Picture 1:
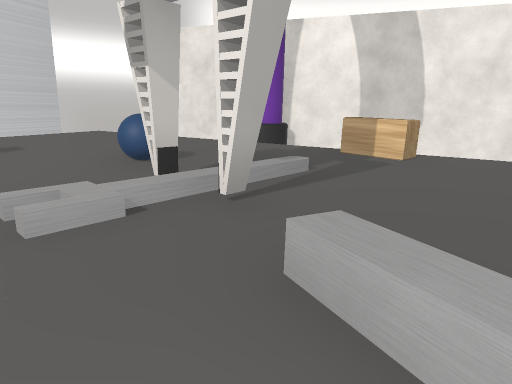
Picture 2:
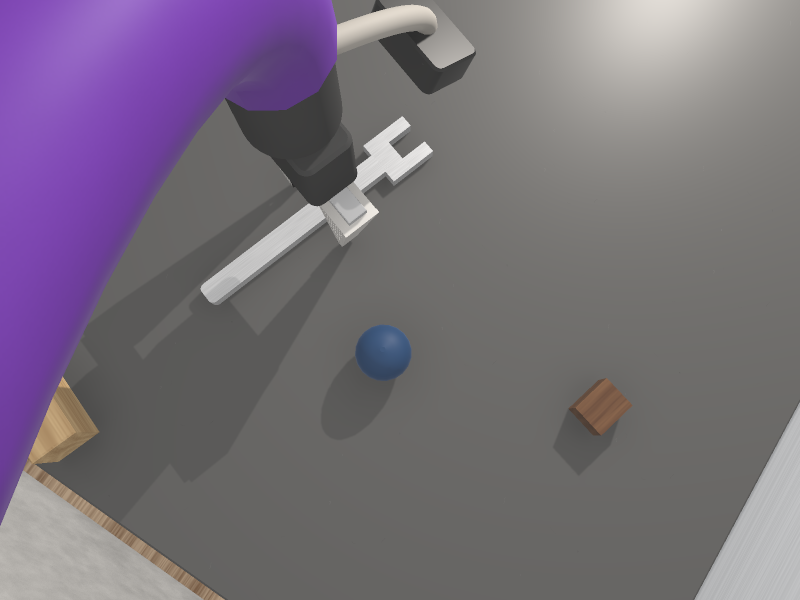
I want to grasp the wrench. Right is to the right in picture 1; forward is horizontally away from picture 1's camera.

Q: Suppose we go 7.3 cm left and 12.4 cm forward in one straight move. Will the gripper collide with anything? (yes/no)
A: yes
